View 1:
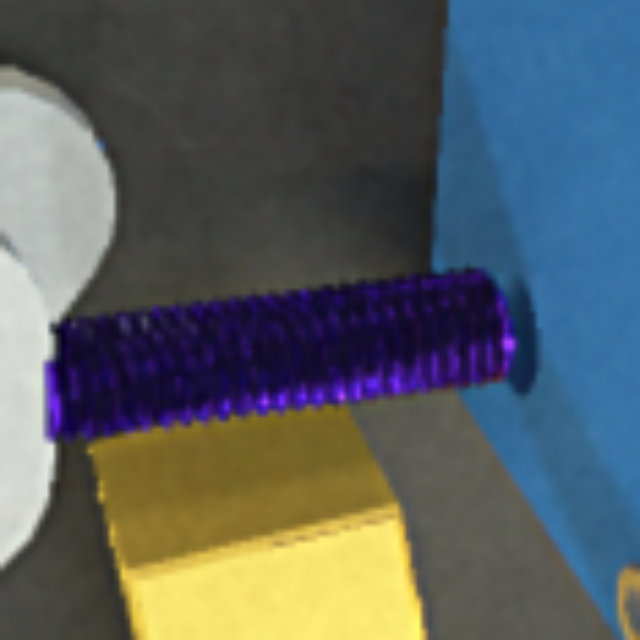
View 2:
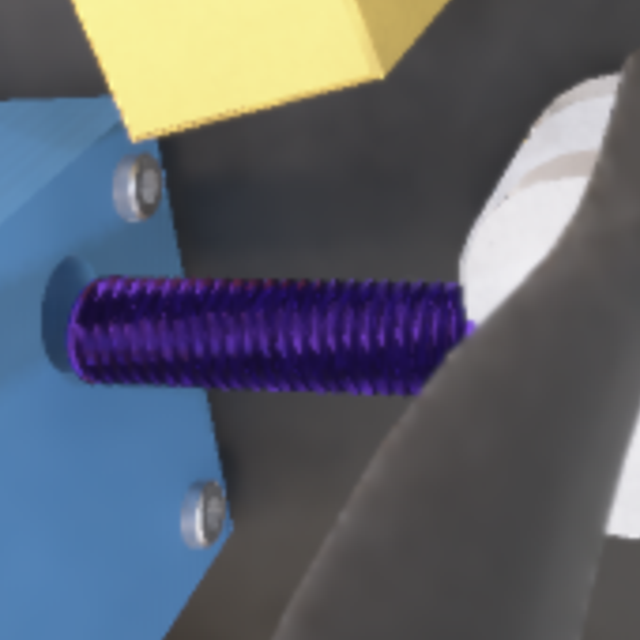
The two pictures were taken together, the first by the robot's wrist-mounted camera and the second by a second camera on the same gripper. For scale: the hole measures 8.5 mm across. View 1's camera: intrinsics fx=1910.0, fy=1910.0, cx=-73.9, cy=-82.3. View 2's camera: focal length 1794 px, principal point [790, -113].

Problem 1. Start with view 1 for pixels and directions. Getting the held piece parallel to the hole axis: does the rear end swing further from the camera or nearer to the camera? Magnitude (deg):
6° further
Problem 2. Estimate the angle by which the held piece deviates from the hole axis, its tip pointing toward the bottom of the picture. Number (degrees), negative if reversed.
-4
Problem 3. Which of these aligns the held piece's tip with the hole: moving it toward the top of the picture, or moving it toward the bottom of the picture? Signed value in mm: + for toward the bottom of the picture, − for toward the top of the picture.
1
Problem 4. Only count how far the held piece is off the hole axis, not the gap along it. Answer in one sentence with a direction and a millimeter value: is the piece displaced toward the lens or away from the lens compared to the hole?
It is displaced 1 mm toward the lens.
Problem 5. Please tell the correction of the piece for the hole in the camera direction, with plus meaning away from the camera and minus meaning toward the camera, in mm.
+1 mm
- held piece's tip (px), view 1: [488, 324]
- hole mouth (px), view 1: [515, 331]
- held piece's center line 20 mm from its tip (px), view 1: [204, 361]
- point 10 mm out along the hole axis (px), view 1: [369, 338]
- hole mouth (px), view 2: [71, 313]
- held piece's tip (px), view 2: [97, 329]
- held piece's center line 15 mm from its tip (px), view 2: [281, 334]
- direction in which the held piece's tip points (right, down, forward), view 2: [-0.97, 0.04, 0.24]
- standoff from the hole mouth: 2 mm
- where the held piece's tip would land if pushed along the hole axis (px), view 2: [69, 330]
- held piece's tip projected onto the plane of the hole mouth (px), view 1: [519, 322]
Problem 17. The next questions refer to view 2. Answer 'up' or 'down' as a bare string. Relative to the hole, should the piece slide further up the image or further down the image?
up
